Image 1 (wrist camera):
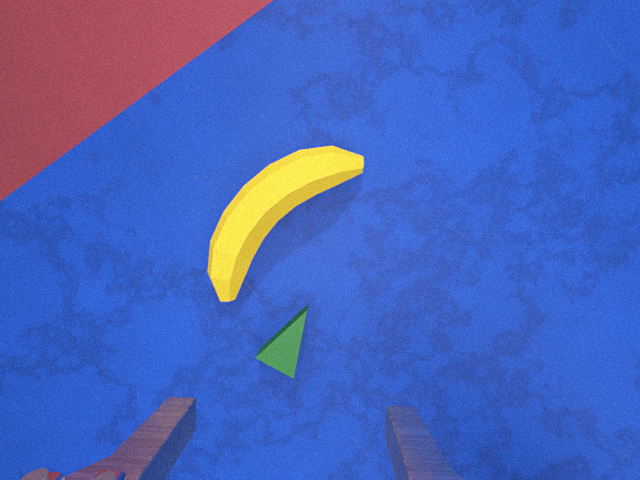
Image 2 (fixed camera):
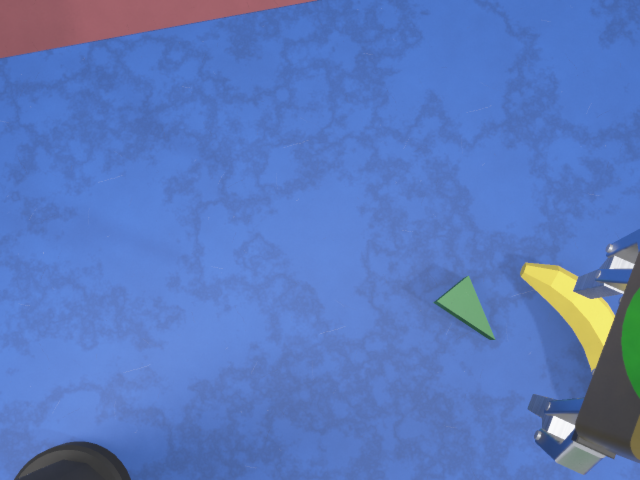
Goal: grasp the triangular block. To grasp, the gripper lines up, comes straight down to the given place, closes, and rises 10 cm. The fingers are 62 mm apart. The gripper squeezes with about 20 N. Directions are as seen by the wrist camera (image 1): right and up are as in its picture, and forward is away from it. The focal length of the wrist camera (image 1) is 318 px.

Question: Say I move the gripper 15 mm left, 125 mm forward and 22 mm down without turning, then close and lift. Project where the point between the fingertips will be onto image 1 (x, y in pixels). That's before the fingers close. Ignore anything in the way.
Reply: (285, 351)

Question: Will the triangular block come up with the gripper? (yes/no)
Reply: no
